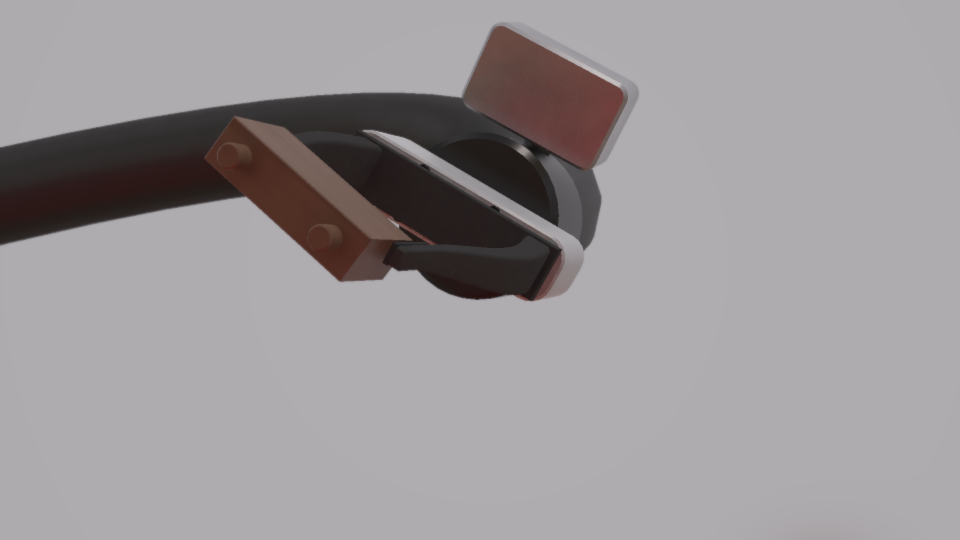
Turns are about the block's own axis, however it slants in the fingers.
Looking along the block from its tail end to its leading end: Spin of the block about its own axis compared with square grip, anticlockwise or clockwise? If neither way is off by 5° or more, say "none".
Anticlockwise
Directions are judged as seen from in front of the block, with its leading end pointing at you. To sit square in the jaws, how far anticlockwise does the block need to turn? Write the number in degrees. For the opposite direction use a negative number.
9
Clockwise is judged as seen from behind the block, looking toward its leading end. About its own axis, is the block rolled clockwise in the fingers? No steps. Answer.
No
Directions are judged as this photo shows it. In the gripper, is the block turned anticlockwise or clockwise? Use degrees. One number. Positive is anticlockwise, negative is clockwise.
-9
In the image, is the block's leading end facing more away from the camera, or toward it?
Toward
